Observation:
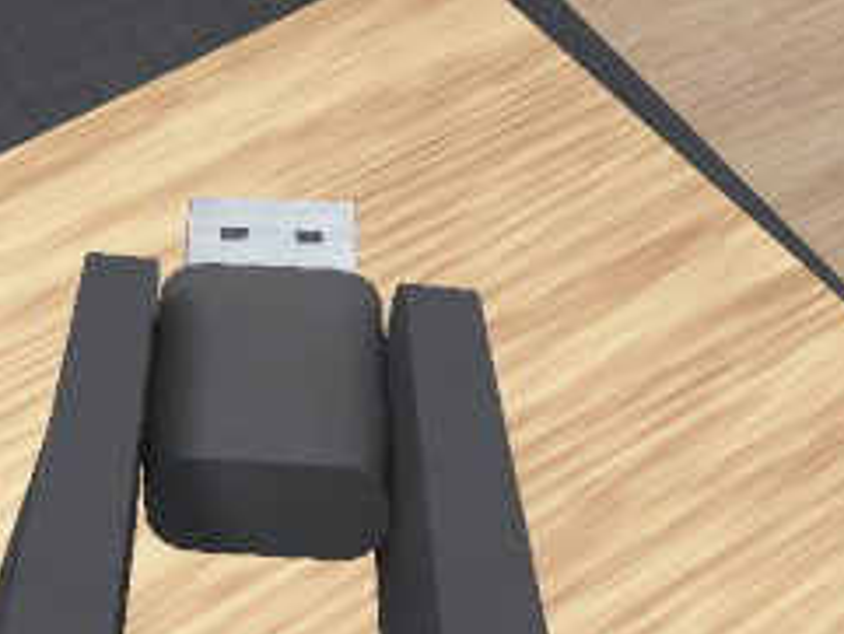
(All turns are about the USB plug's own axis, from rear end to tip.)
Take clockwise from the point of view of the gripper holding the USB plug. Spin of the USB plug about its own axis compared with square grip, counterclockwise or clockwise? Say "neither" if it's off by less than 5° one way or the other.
neither

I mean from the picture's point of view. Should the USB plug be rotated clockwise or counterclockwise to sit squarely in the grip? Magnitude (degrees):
clockwise, 3°
